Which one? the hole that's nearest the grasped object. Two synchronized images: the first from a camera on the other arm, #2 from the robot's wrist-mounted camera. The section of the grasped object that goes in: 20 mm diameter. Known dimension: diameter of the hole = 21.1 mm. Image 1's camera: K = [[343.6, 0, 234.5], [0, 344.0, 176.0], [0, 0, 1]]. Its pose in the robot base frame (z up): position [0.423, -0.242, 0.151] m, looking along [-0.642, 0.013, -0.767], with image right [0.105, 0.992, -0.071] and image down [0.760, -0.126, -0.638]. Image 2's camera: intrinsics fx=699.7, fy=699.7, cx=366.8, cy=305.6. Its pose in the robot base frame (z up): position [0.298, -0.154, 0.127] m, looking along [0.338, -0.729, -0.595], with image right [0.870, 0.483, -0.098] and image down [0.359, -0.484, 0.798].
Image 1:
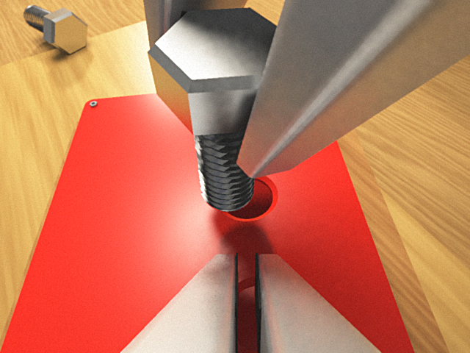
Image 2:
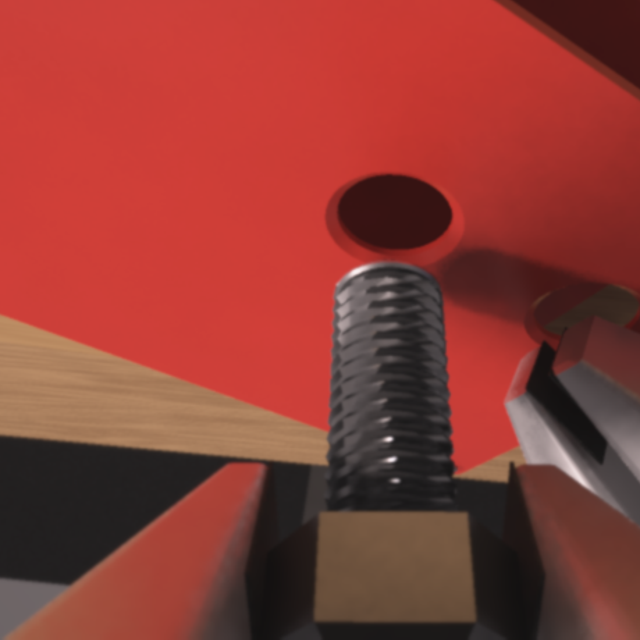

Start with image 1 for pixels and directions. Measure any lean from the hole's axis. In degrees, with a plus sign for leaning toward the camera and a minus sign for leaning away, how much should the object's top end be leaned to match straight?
-4°
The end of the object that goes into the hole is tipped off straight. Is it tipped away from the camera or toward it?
away
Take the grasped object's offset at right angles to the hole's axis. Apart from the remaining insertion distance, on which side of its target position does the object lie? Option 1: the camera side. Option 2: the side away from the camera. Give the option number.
1
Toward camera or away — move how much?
4.1 mm away from the camera.
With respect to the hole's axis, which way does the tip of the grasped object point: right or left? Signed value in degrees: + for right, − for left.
-4
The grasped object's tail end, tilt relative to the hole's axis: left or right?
Right
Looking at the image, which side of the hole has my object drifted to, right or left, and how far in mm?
Left, 7.1 mm
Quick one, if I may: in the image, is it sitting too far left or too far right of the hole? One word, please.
left
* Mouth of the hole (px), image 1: (246, 194)
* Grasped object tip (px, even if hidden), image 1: (227, 190)
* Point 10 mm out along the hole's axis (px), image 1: (245, 179)
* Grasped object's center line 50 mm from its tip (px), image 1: (225, 81)
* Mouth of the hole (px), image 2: (394, 224)
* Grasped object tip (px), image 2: (388, 292)
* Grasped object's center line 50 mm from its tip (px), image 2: (392, 574)
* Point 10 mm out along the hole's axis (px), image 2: (389, 266)
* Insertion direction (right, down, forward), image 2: [0.10, -0.80, 0.59]
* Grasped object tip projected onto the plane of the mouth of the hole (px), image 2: (392, 254)
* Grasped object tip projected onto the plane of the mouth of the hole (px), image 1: (229, 205)
